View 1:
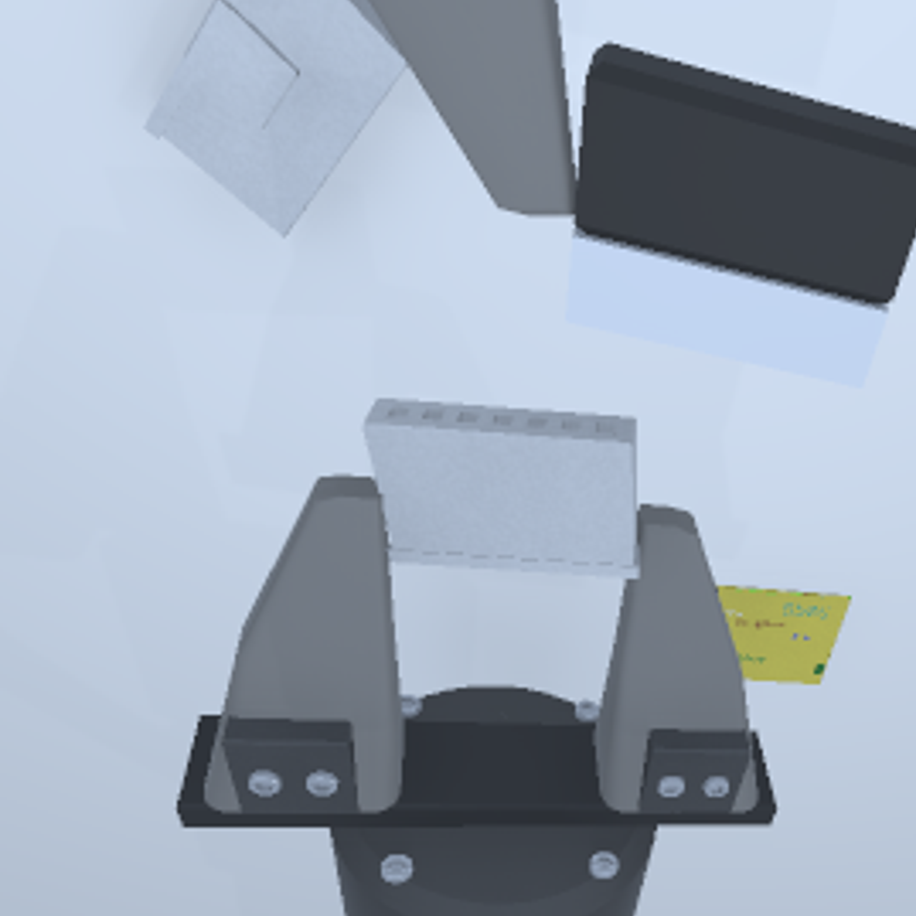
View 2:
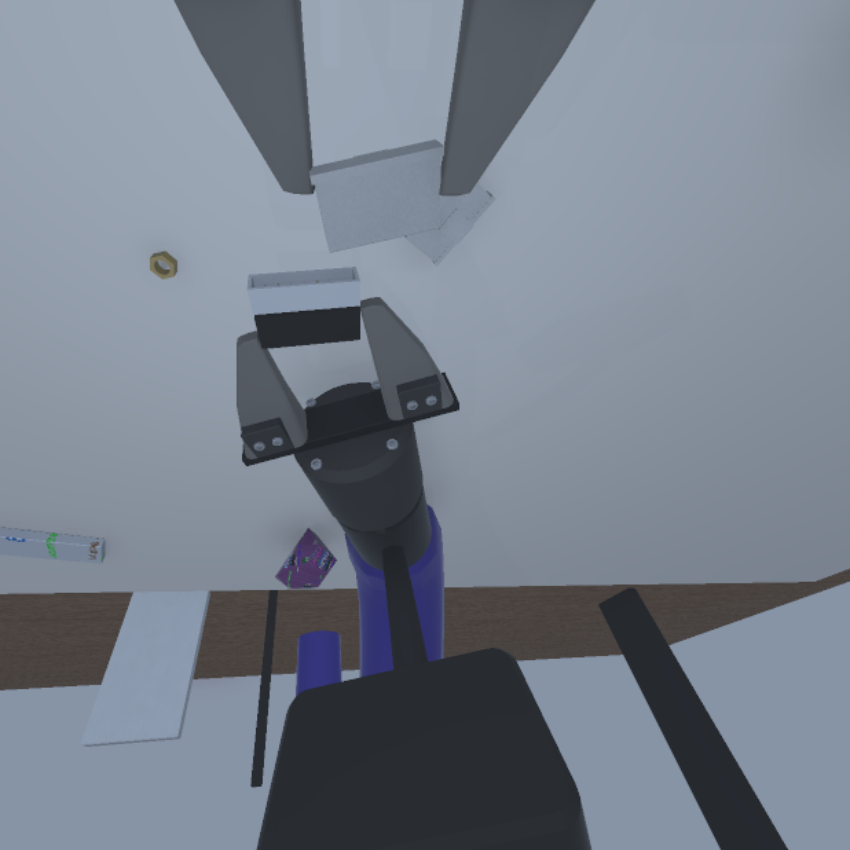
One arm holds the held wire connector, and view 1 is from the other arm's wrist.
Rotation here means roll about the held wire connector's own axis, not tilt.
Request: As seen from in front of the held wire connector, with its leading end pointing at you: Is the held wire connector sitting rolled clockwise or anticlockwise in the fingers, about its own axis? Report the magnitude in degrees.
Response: Clockwise, 11 degrees

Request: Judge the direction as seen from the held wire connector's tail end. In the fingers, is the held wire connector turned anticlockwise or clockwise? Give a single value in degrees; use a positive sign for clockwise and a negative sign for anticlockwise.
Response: -11

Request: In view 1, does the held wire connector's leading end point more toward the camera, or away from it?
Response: Toward

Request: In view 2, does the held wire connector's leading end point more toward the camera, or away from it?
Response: Away

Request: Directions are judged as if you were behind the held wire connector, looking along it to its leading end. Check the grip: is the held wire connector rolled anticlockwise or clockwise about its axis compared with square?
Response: Anticlockwise
